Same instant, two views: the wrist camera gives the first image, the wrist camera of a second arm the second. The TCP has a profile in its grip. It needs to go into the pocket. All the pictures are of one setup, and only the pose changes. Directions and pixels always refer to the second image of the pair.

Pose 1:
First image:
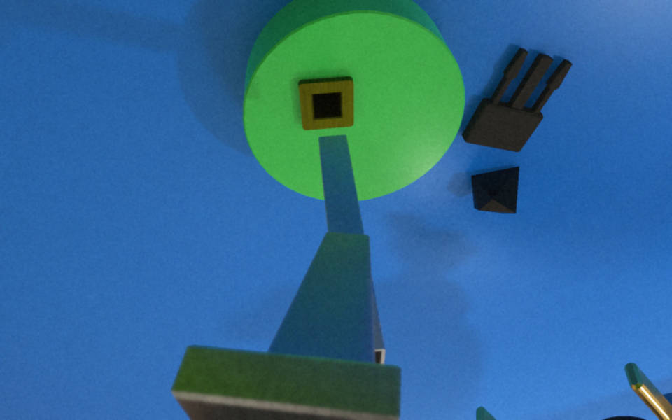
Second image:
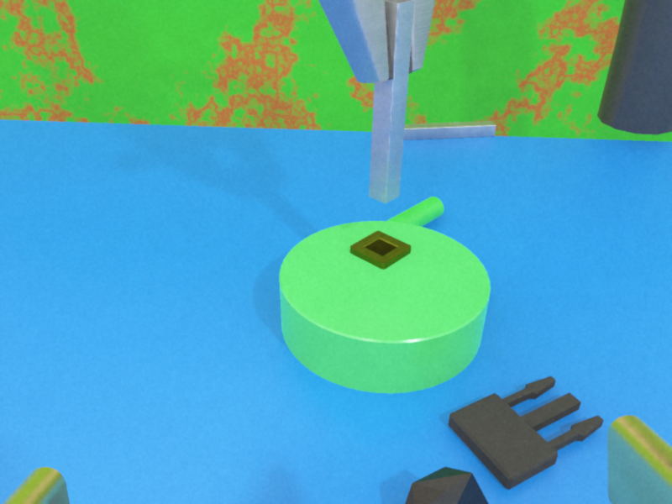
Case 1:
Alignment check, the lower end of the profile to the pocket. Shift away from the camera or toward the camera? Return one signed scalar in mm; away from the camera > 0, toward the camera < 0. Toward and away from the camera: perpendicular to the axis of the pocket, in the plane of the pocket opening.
0.0
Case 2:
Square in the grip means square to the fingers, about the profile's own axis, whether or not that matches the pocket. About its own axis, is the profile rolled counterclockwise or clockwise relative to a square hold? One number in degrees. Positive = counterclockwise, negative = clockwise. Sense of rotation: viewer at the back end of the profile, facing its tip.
0.0
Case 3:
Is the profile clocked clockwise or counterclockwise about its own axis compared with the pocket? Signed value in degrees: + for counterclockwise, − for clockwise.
0.0
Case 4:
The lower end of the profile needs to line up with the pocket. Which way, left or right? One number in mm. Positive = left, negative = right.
0.0
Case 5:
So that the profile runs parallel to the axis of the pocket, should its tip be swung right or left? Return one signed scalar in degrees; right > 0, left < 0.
0.0
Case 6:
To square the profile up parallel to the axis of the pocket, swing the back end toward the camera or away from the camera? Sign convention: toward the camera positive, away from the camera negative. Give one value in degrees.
0.0
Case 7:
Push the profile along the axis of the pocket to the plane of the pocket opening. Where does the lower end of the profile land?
[380, 246]

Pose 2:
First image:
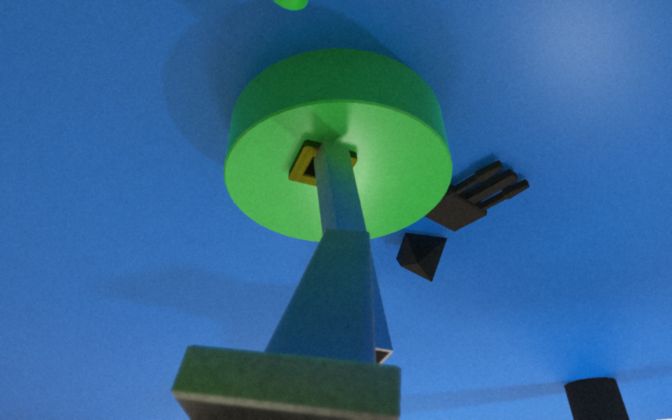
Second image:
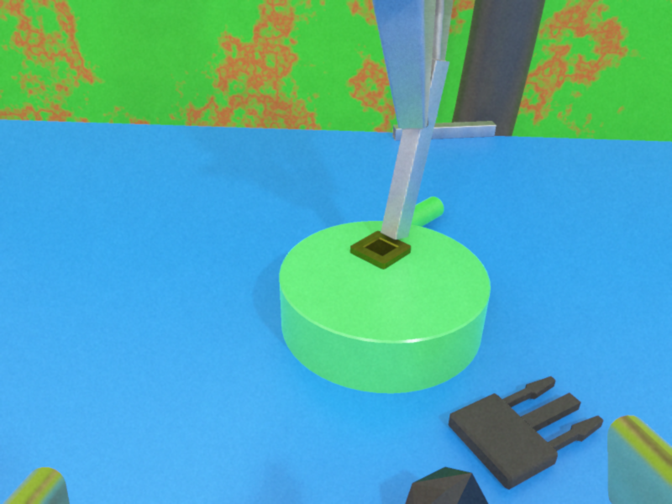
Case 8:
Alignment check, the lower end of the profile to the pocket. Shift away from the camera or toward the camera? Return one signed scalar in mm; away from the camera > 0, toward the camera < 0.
-9.4
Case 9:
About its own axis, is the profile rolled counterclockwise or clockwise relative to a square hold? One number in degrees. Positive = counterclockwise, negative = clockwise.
-27.2
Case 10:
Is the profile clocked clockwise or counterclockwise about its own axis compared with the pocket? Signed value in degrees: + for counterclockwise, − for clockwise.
-3.7
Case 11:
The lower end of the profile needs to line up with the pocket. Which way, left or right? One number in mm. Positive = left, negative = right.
6.0
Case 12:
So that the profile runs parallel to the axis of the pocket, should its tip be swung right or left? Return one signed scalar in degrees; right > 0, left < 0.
8.0
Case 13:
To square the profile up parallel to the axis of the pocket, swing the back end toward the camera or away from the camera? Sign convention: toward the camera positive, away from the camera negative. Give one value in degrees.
11.3
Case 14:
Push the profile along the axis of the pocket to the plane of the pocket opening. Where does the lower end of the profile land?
[394, 236]

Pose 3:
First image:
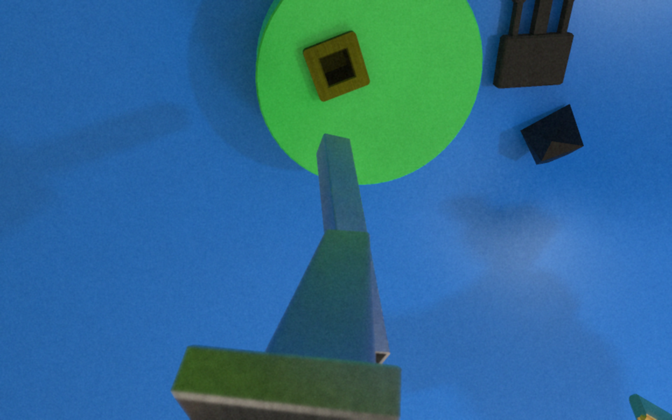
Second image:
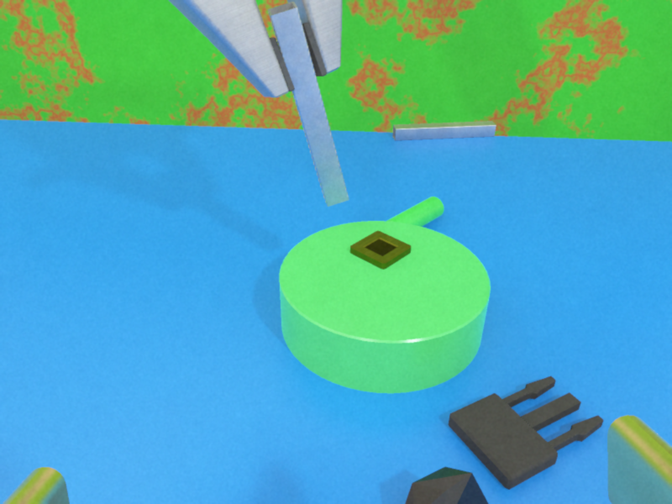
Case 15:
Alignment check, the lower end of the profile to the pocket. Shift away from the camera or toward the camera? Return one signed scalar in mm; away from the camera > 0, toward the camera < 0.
6.1
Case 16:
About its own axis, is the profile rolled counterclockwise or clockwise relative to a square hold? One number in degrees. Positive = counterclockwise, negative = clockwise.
-20.2
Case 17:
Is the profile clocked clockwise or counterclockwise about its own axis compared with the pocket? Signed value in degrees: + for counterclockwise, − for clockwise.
-35.7
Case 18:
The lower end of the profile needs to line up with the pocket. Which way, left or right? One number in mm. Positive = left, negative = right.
-21.0
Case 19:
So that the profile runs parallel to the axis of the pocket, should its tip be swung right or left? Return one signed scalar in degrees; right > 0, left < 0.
-14.1
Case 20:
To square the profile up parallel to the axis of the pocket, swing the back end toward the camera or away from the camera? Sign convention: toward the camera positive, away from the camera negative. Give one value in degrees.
-5.7
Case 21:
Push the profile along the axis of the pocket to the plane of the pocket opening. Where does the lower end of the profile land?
[335, 251]

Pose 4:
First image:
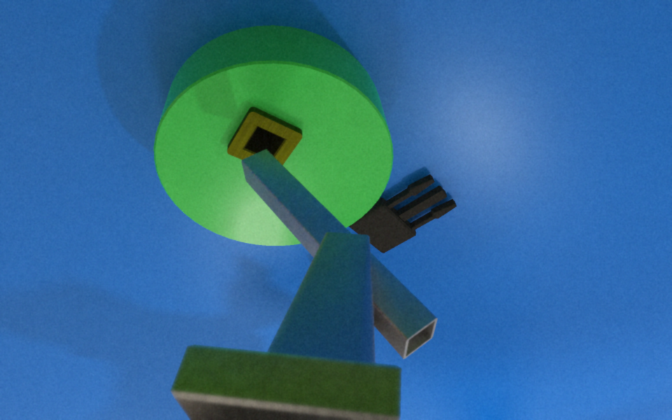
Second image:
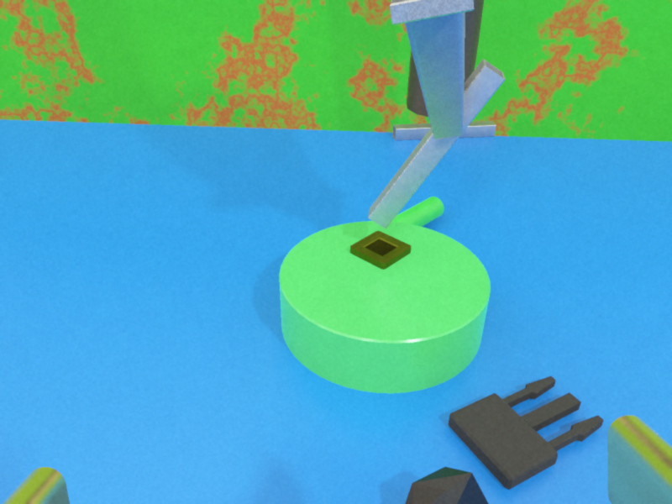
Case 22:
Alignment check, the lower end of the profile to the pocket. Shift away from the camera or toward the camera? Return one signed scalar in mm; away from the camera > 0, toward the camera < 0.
-1.8
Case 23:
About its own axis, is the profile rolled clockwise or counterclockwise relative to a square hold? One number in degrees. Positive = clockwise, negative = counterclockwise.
0.0
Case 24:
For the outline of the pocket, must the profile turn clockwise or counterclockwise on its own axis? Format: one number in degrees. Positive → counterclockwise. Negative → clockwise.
-35.2
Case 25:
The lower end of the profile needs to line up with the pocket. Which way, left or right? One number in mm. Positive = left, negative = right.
-2.2
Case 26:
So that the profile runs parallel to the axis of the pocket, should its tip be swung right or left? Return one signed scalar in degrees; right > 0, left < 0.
30.6
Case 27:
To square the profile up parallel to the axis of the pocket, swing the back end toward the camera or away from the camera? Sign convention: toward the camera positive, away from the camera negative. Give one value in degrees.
-1.7
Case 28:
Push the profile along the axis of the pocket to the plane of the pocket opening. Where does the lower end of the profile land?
[376, 244]

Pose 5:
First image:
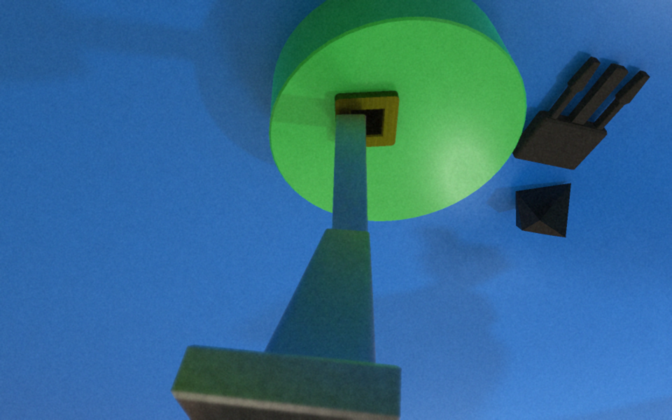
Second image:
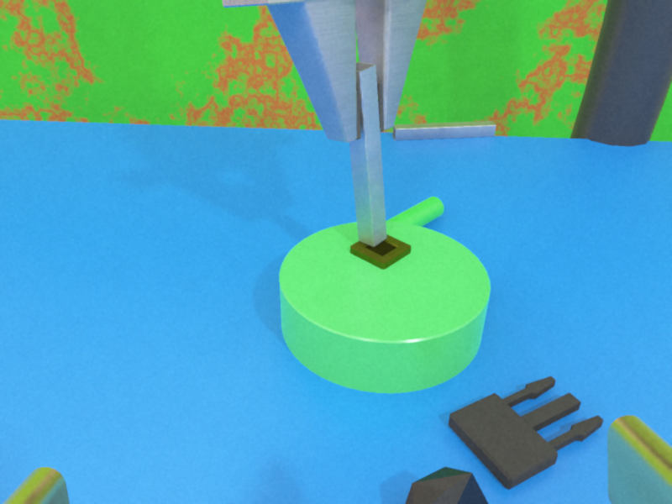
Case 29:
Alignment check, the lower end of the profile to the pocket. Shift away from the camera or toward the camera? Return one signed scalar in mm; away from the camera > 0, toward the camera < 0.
-4.0
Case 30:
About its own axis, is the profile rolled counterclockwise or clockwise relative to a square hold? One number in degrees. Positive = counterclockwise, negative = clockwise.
-0.5
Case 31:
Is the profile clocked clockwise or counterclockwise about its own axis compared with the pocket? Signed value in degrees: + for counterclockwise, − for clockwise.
0.0
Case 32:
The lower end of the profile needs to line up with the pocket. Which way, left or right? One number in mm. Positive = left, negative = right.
-4.0
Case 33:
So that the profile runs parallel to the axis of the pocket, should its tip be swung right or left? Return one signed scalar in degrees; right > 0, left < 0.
-6.4
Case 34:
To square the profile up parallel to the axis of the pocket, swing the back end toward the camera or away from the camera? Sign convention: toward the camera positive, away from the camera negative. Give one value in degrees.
-1.5
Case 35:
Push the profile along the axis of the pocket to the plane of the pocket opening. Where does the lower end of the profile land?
[372, 241]
